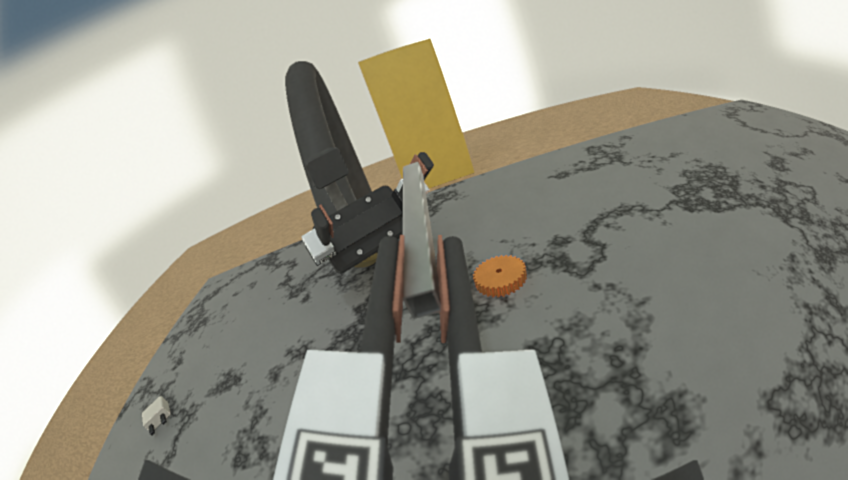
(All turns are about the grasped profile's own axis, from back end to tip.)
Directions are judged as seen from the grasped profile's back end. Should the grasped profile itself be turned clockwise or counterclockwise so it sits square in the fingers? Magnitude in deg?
Clockwise, 19°
